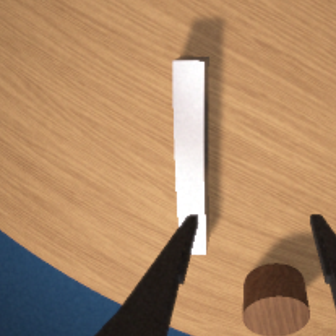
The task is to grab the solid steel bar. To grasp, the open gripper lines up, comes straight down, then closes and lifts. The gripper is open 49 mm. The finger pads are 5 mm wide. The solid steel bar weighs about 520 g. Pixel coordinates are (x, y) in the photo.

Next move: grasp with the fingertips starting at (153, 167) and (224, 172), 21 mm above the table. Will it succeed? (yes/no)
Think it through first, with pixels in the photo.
Way in: clear.
The fingers overlap it by 3 mm from their tips.
Width at the pads: 19 mm
Once gripped, the pads press on it head-on.
Weight: about 520 g
Center of mass: (192, 162), 2 mm horizontally from the middle of where it's gripped
The pads can hold that.
Answer: yes
